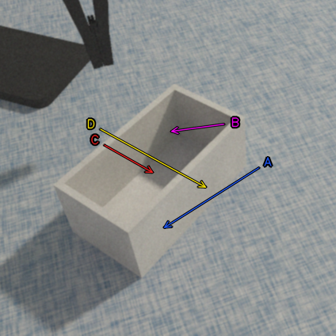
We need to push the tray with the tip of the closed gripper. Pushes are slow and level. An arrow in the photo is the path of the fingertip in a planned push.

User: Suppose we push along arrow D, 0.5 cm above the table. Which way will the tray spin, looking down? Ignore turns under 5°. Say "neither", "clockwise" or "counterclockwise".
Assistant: clockwise
